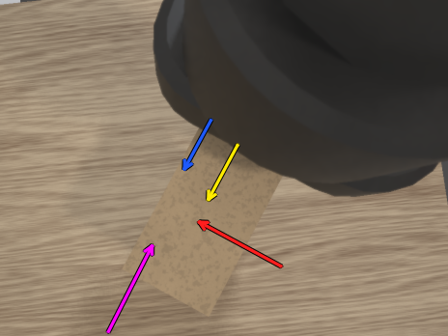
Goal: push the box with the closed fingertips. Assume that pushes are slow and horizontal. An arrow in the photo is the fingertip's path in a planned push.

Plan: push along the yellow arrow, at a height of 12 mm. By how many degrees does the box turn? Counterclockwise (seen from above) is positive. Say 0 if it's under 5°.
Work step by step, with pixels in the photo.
The push goes from (237, 144) to (208, 199).
In the photo, it goes mostly down.
The center of mass is at (197, 220).
The push's line passes through the center of mass.
Pushing down, through the center of mass, slides it with almost no turn.
Answer: 0
